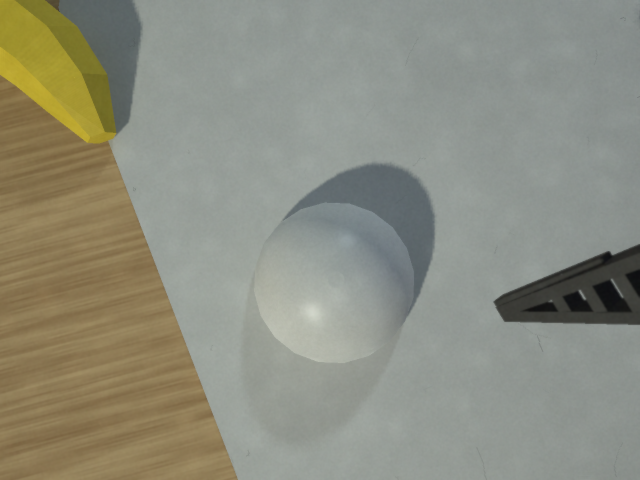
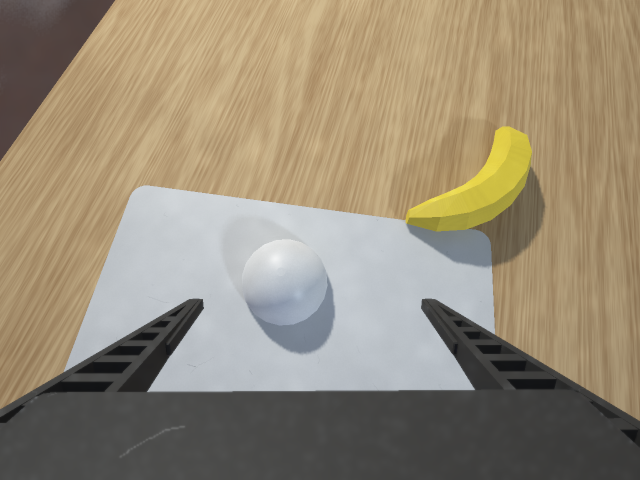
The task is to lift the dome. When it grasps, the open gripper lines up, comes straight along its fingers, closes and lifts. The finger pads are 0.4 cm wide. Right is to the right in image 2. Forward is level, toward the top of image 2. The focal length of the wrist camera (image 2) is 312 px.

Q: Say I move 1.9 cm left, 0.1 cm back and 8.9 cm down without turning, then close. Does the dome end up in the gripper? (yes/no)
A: no

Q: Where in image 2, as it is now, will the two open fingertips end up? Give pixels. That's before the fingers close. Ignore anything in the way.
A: (218, 323) and (351, 323)
